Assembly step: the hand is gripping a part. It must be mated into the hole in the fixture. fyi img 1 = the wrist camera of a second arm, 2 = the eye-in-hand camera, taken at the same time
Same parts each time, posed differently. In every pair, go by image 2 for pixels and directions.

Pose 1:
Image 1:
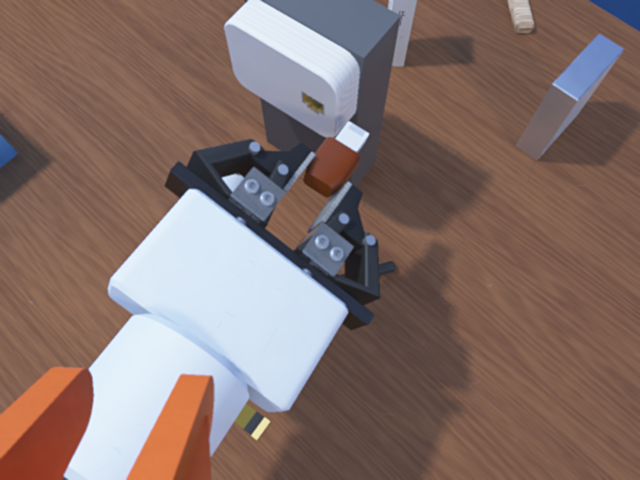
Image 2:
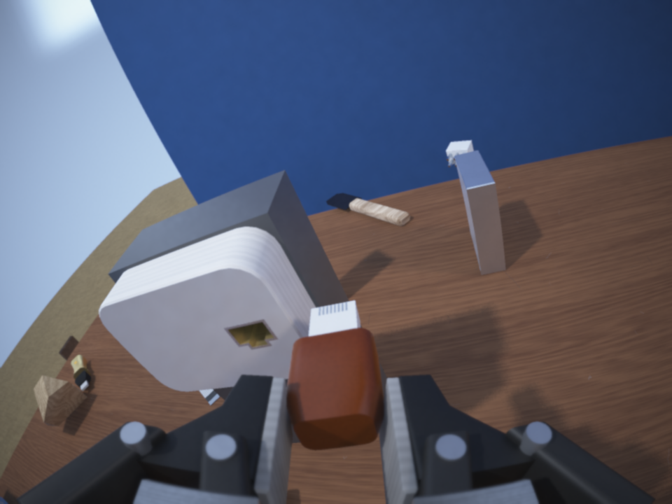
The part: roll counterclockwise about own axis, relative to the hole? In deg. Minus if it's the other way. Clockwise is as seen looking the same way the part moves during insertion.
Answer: -7.7

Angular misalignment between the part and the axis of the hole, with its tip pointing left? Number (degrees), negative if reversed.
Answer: 0.1

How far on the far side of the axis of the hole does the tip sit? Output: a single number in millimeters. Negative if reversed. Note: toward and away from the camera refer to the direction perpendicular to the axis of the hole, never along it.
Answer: -16

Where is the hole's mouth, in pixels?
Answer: (250, 333)

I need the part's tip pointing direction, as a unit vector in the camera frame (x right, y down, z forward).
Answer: [0.00, -0.44, 0.90]

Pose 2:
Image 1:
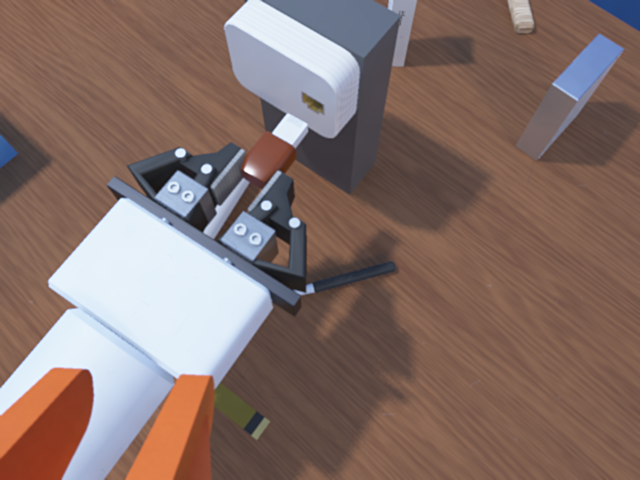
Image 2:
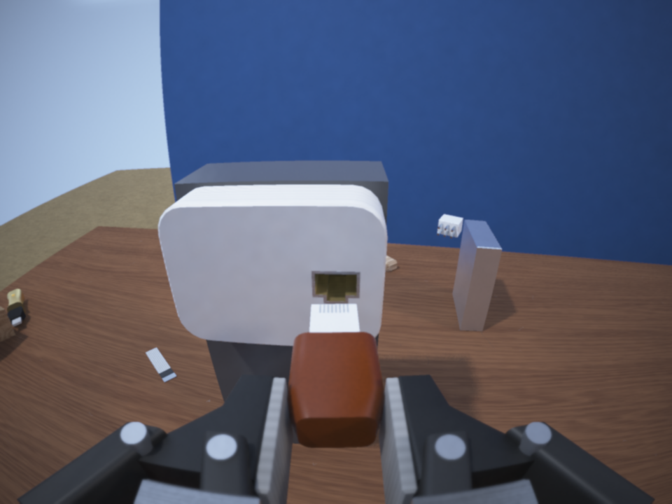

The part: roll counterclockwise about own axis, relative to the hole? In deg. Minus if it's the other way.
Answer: -0.2

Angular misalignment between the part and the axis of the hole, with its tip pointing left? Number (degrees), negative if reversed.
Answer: 3.6

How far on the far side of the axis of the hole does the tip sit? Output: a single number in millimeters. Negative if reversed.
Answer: 1

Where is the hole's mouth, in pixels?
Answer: (335, 284)

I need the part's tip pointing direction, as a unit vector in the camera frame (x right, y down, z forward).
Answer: [-0.02, -0.44, 0.90]
